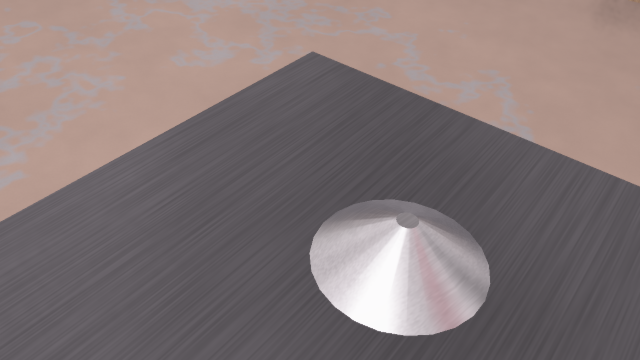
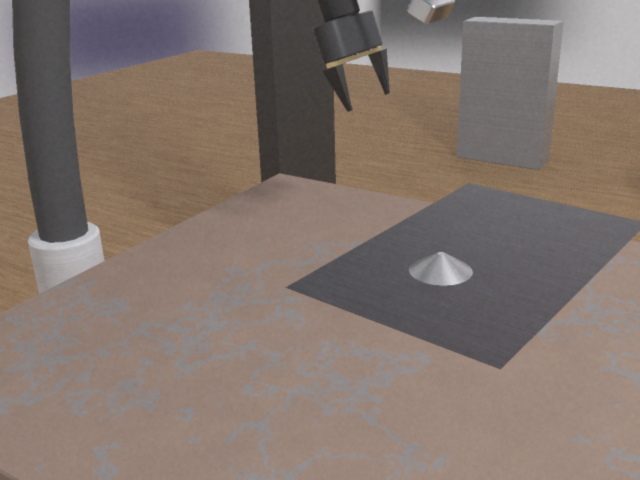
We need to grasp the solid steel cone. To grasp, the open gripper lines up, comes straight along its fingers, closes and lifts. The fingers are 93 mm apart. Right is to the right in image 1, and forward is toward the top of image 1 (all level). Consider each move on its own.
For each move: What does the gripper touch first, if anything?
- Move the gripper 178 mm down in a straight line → The table
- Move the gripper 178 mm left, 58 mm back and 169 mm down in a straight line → The solid steel cone
